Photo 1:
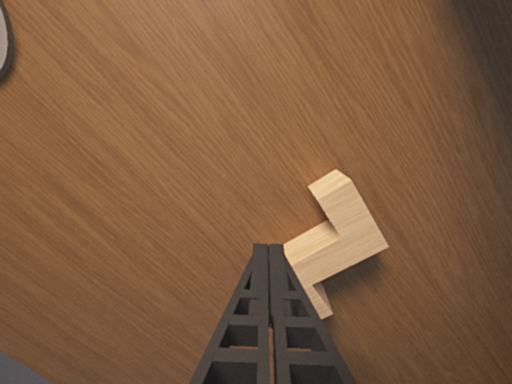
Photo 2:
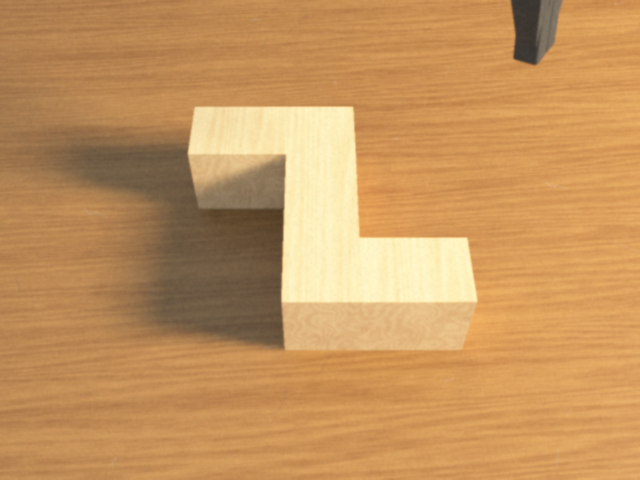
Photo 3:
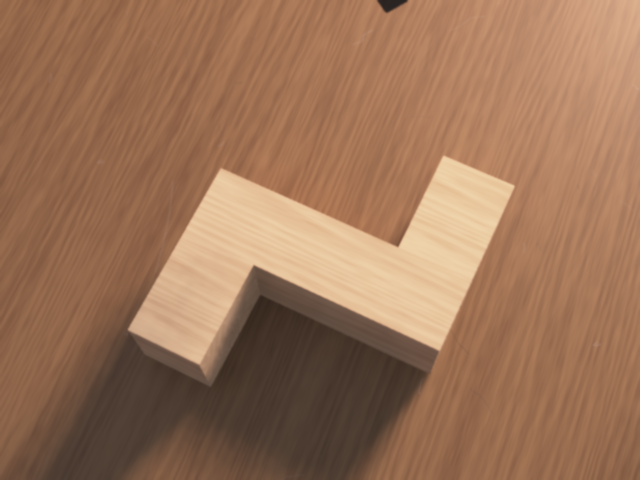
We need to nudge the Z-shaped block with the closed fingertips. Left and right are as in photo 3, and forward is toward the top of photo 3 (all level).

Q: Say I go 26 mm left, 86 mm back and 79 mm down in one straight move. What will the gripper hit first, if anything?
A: The Z-shaped block
